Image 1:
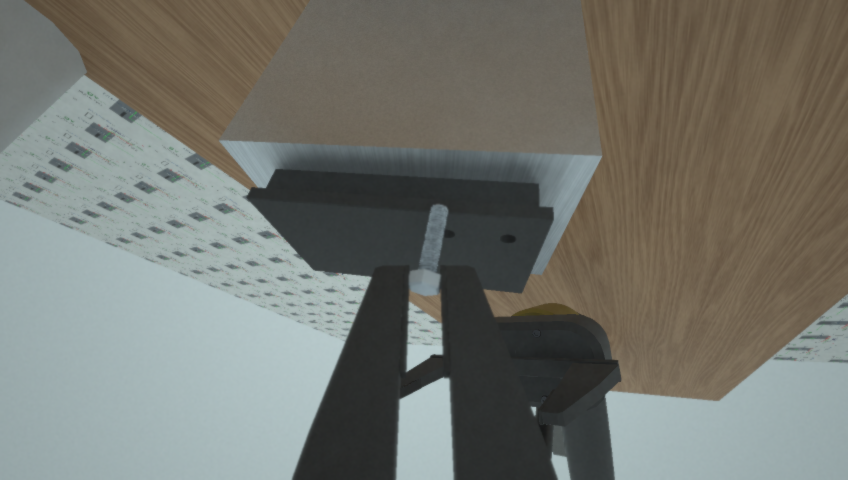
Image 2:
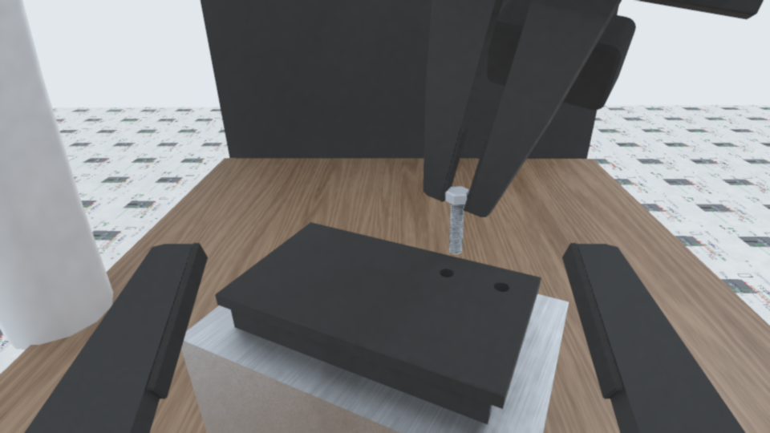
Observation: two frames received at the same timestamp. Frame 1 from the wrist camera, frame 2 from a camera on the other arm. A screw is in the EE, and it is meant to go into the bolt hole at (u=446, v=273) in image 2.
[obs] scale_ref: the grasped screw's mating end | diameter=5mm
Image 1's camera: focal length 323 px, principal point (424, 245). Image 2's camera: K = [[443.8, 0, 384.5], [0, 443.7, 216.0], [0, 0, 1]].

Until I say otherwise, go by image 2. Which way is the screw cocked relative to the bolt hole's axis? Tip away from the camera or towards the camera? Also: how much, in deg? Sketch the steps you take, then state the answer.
Tip at (455, 251)
20 mm back along its center line: (457, 203)
If it were straight, that would be at (458, 204)
The difference has a component of 0.2 px away from the camera
At about 1.2 px/mm, that's 0.2 / 1.2 = 0.2 mm
Its back end leans asin(0.2 / 20) = 1° that way, so its tip points towards the camera
Answer: 1° towards
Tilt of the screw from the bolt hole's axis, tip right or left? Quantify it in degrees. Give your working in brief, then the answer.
Tip at (455, 251)
20 mm back along its center line: (457, 203)
If it were straight, that would be at (458, 204)
The difference has a component of 1.3 px left
At about 2.79 px/mm, that's 1.3 / 2.79 = 0.5 mm
Its back end leans asin(0.5 / 20) = 1° that way, so its tip points right
Answer: 1° right
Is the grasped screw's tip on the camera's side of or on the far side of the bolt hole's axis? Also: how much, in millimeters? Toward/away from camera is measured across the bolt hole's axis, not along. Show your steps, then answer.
Image 2: tip at (455, 251), bolt hole at (446, 273)
Image 1: tip at (439, 209), bolt hole at (447, 233)
Let g be the gap along the axis, d the offset away from image 2's camera, and s the offset to the right in image 2
s ≈ 2.7 mm
In image 2 it looks 8.6 mm out along the axis: 0.82 g + 0.57 d - 0.01 s = 8.6
In image 1 it looks -6.7 mm out along the axis: 0.86 g - 0.47 d - 0.21 s = -6.7
Solving: g = 0.6 mm, d = 14.2 mm
Answer: 14.2 mm to the far side
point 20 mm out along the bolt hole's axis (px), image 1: (438, 290)
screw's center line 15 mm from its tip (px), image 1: (430, 254)
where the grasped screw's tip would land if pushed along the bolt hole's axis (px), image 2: (455, 252)
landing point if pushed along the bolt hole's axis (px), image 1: (439, 207)
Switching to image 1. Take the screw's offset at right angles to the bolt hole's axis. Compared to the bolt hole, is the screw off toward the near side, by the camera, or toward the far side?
Toward the near side, 14.0 mm.
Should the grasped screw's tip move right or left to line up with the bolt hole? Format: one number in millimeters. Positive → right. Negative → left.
3.5
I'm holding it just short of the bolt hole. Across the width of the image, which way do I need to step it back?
To the right.
